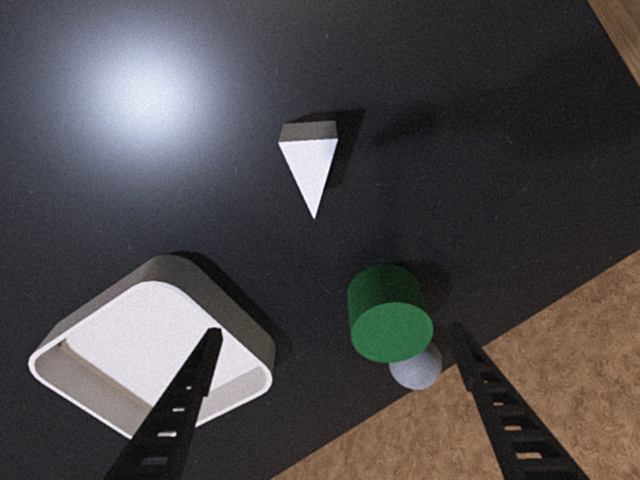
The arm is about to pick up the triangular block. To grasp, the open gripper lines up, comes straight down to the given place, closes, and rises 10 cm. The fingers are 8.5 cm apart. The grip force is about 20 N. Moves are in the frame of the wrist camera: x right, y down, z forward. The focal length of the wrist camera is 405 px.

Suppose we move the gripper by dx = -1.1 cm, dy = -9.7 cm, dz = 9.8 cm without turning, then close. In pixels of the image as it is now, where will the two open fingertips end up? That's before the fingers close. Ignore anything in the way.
(243, 140) and (380, 137)

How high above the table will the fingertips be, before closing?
1.6 cm

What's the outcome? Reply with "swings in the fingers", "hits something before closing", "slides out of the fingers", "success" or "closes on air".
success

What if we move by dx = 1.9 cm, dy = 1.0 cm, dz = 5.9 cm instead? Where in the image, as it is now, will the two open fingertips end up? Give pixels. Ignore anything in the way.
(285, 327) and (447, 323)

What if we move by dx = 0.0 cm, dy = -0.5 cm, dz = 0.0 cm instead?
(222, 319) and (446, 314)
